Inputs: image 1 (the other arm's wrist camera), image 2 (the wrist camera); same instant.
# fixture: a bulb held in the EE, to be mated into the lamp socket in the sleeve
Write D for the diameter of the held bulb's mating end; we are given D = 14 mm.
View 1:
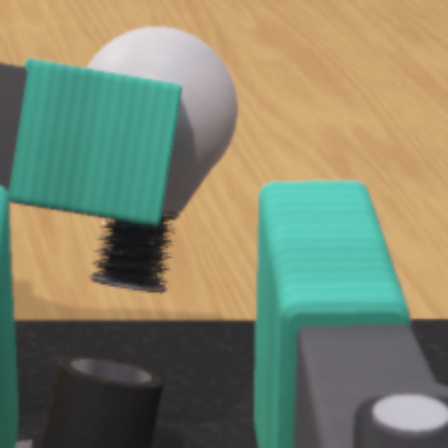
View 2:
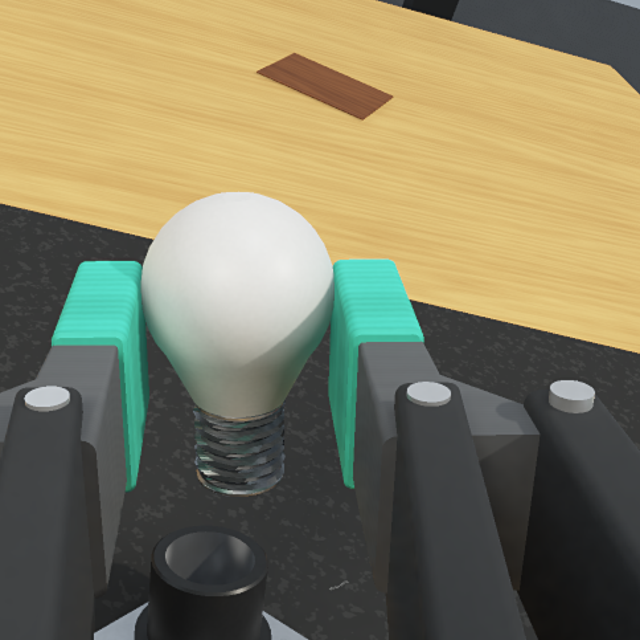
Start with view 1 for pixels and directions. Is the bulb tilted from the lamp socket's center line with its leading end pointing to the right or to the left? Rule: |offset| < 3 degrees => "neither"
neither

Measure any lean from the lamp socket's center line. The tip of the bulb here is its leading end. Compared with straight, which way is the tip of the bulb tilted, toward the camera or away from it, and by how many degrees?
Toward the camera, 6°

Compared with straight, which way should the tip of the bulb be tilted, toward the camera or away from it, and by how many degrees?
Away from the camera, 6°

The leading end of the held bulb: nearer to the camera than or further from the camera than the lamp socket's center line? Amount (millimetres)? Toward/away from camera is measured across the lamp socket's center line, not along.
Nearer, 3.4 mm
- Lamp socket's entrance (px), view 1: (111, 370)
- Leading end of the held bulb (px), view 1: (127, 286)
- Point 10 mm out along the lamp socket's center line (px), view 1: (121, 315)
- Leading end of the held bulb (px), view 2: (240, 474)
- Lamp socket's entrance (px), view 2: (210, 557)
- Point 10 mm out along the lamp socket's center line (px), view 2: (215, 504)
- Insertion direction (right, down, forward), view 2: [-0.10, 0.91, 0.41]
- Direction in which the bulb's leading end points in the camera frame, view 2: [-0.01, 0.90, 0.44]
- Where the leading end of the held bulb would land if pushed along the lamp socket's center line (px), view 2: (231, 559)
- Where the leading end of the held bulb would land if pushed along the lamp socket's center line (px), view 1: (111, 375)
